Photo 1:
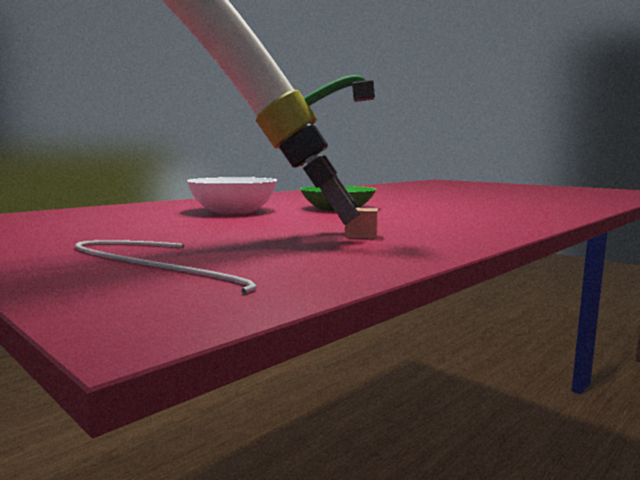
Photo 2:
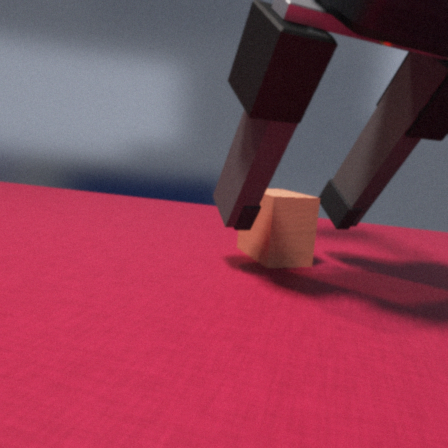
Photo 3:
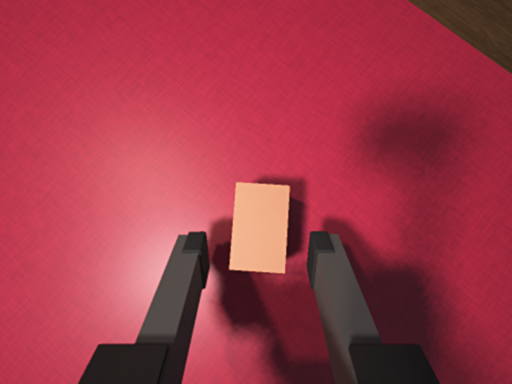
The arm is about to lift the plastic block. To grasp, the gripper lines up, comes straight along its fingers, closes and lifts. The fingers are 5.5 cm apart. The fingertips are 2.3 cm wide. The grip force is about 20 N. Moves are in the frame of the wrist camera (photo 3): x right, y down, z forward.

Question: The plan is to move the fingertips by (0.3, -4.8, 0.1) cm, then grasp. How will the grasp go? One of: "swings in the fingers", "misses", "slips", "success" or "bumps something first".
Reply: success
